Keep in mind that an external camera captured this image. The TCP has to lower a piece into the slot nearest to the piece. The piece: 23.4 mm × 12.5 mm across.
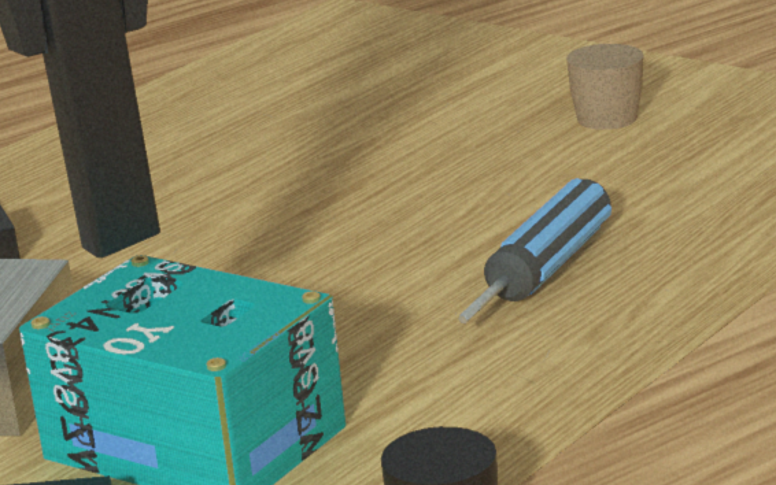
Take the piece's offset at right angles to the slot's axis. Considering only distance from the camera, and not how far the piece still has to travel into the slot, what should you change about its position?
Move it closer to the camera
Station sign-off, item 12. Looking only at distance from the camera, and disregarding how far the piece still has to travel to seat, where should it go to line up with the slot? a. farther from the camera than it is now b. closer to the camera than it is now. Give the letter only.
b
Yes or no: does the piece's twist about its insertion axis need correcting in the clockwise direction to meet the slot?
No
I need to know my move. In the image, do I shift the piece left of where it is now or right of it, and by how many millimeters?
Right of it, 5 mm
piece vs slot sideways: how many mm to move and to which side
5 mm, right
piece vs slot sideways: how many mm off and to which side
5 mm, left
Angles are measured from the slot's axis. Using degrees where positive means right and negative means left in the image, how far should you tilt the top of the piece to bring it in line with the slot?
1.7°
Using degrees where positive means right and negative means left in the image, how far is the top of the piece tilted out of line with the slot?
-1.7°
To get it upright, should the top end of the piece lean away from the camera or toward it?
away
